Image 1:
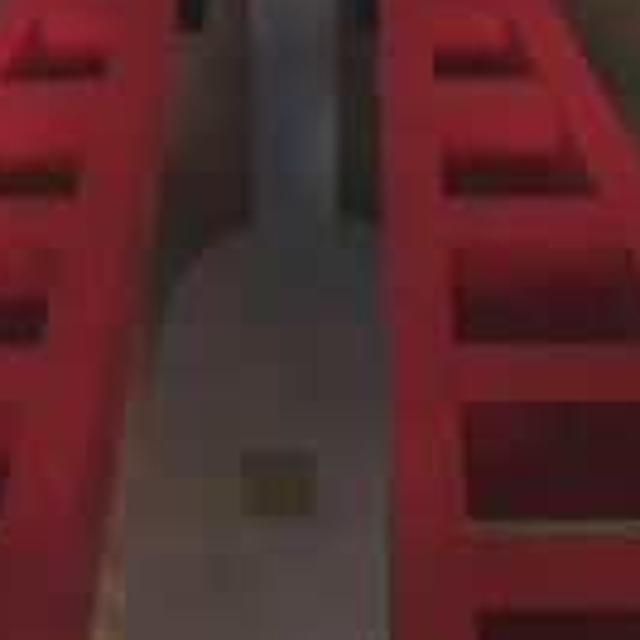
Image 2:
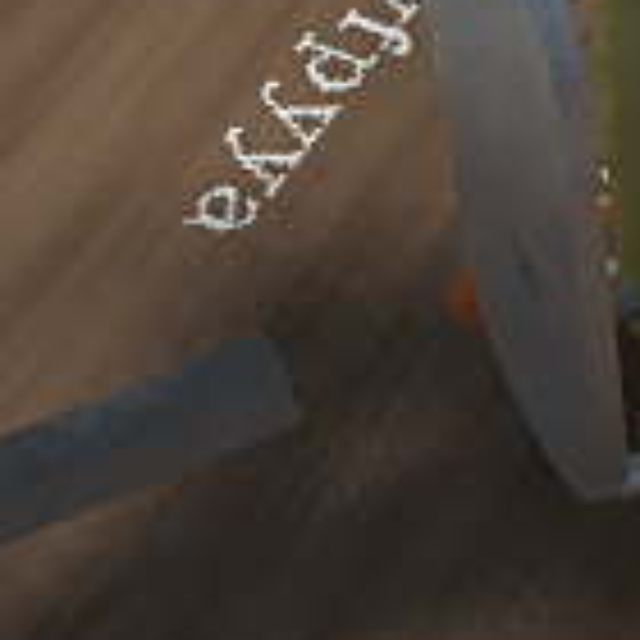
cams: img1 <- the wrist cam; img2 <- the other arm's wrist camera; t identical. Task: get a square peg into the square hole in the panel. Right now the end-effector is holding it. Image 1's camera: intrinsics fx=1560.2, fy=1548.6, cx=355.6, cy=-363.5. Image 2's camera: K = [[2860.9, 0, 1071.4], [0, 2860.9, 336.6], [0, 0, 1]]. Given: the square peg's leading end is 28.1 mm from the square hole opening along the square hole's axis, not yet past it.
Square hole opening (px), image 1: (278, 483)
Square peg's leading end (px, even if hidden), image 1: (298, 262)
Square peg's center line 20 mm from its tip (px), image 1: (295, 109)
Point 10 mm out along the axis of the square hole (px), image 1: (276, 417)
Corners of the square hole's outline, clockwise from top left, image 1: (244, 451), (315, 451), (314, 517), (239, 517)
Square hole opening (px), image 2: (528, 272)
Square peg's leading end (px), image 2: (284, 376)
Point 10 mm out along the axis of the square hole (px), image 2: (445, 307)
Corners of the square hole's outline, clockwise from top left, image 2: (509, 226), (541, 274), (547, 318), (516, 270)
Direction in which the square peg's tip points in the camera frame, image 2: [0.84, -0.38, 0.38]
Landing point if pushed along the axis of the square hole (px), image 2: (521, 276)
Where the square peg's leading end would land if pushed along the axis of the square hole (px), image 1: (301, 456)

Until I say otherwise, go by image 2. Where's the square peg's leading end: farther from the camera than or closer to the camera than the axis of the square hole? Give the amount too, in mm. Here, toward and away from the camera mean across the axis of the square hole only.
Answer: 4.0 mm farther

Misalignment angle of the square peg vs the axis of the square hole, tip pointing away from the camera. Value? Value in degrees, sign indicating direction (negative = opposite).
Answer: +1

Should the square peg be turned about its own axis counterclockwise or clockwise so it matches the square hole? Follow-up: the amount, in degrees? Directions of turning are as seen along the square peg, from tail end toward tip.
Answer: 0°
